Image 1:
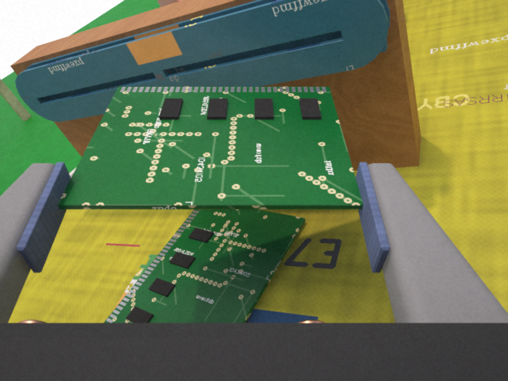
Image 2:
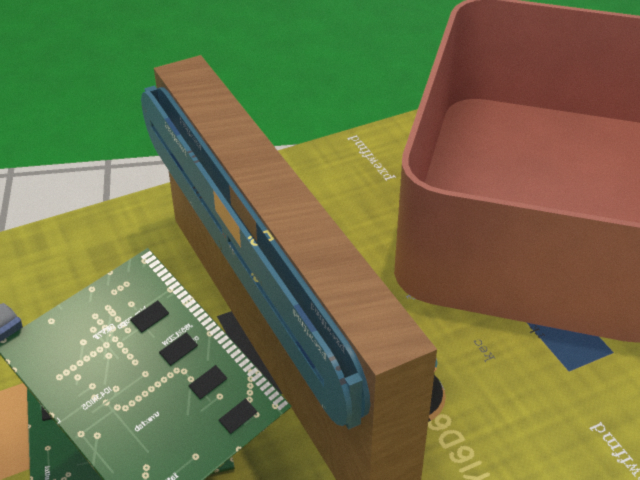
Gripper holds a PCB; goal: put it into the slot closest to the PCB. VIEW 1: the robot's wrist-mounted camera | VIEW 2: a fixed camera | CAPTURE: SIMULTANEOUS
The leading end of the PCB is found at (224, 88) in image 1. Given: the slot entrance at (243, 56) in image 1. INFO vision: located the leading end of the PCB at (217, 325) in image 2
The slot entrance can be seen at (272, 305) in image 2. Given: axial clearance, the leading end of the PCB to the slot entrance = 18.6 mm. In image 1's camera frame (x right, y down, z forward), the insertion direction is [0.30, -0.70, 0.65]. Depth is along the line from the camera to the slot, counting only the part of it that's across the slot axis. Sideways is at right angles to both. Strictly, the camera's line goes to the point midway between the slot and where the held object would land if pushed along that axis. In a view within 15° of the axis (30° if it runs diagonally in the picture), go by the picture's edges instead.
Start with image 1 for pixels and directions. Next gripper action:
Tilt the PCB's back end 12 deg left and 14 deg farther from the camera, pivoting on its leading end. Roll it 21 deg counterclockwise, as seen from its back end. Move the PCB 1.8 mm closer to the camera. Then guide it straight in.
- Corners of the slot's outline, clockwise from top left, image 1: (162, 70), (340, 30), (342, 39), (166, 77)
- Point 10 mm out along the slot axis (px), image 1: (234, 71)
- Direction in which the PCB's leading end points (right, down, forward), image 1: [0.00, -0.66, 0.75]
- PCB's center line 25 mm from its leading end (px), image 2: (156, 370)
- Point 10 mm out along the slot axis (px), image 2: (243, 316)
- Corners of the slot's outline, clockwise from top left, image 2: (227, 235), (323, 379), (323, 386), (227, 242)
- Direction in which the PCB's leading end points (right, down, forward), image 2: [0.70, -0.50, 0.52]
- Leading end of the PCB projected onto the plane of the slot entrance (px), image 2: (270, 305)
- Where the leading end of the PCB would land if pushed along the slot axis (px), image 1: (241, 60)
